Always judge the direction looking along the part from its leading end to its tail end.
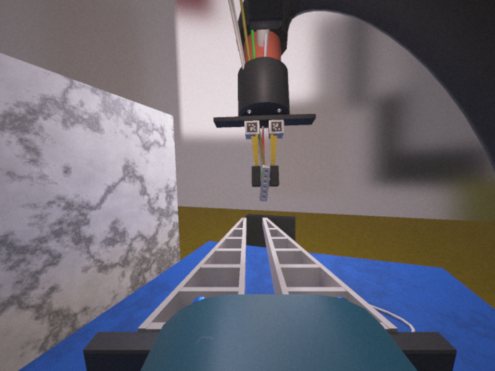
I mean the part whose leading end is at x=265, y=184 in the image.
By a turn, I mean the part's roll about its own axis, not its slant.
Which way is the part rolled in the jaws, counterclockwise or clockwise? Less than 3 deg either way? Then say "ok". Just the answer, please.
clockwise

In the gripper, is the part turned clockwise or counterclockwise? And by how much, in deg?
clockwise, 6 deg
